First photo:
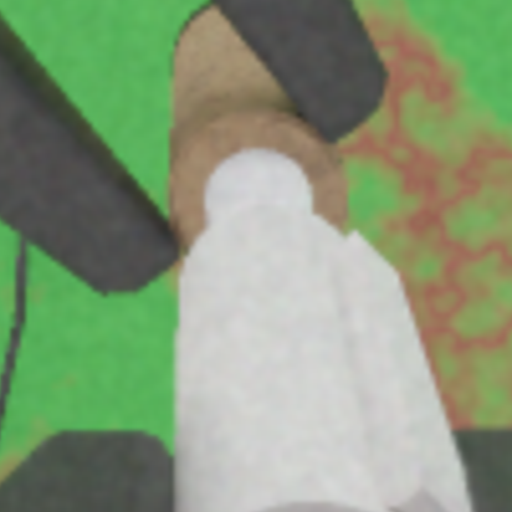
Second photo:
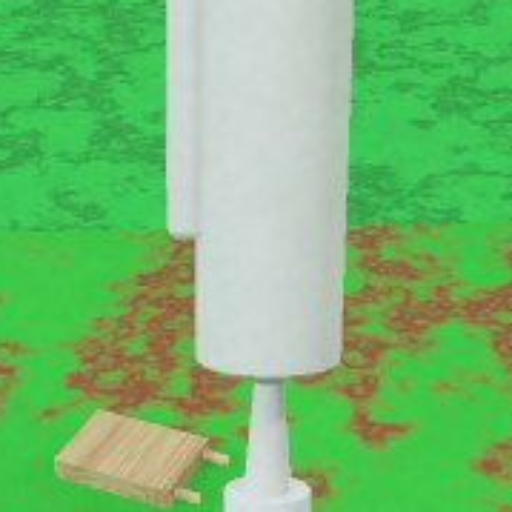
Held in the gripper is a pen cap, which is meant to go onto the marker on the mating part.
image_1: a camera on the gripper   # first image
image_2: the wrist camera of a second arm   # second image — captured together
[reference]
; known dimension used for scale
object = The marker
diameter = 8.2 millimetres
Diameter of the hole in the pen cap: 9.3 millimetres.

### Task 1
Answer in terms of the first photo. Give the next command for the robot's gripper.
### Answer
It's lined up and straight, so push it straight on.
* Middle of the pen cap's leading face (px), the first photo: (270, 292)
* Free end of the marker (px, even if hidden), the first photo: (268, 285)
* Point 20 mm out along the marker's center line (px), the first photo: (280, 379)
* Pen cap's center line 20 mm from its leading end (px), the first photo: (282, 390)
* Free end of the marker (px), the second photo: (269, 381)
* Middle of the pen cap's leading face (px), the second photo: (268, 361)
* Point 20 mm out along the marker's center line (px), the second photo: (272, 136)
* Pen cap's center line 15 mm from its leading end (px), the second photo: (271, 178)
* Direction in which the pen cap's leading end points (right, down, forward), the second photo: [0.00, 0.95, 0.31]
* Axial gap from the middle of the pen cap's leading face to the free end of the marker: 1.8 mm
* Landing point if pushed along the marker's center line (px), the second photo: (268, 381)
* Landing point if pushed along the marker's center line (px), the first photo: (269, 284)
